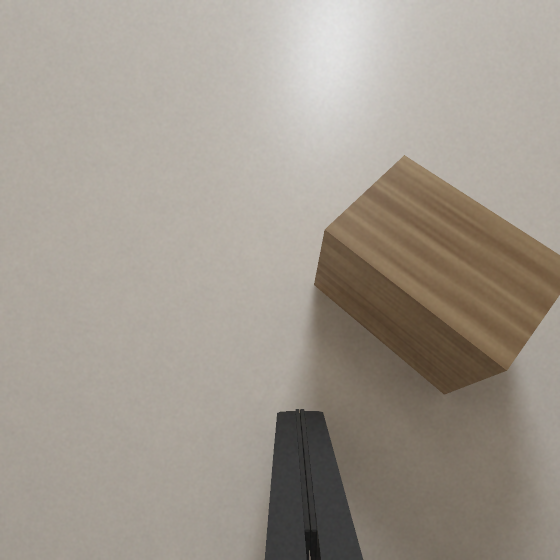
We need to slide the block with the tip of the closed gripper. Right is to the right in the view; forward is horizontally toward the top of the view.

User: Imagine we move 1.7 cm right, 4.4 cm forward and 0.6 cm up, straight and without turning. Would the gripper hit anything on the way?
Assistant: Yes.
